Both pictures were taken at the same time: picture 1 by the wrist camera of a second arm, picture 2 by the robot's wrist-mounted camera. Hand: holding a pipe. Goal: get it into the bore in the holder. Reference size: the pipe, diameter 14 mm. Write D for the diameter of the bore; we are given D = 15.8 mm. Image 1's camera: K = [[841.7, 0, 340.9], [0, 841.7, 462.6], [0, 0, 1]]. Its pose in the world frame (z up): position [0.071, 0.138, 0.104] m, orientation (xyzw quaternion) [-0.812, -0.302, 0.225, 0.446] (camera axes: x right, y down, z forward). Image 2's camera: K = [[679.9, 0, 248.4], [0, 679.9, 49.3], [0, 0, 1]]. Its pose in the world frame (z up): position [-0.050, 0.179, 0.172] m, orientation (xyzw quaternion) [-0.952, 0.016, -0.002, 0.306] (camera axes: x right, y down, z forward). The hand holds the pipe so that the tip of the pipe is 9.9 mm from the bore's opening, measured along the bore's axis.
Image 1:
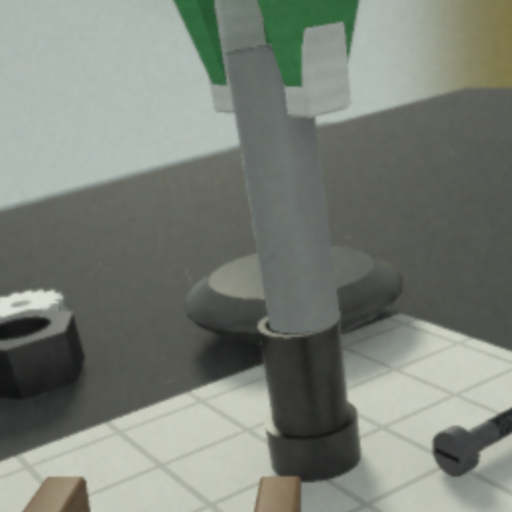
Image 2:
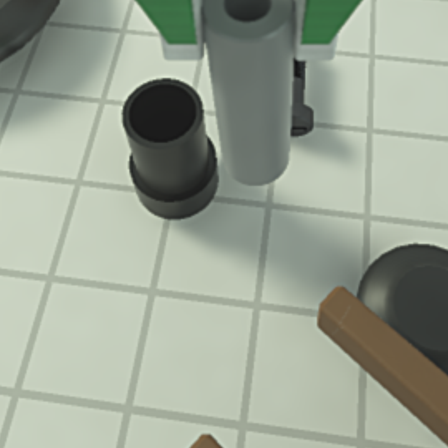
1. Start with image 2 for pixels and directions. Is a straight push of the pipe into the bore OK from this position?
No. Move the pipe 19.0 mm to the left and 18.6 mm away from the viewer. Then guide it straight in.
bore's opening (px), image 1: [298, 321]
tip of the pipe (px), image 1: [304, 320]
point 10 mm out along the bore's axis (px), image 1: [293, 279]
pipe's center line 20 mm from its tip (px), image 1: [289, 217]
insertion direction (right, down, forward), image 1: [0.10, 0.86, 0.50]
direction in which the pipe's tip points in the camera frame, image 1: [0.12, 0.87, 0.48]
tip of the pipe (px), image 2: [255, 154]
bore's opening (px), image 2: [162, 112]
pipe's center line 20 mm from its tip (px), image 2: [253, 104]
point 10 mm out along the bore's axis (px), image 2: [157, 89]
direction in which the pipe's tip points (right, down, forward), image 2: [0.03, 0.58, 0.81]
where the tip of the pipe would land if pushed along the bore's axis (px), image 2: [255, 175]
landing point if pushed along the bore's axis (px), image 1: [310, 366]
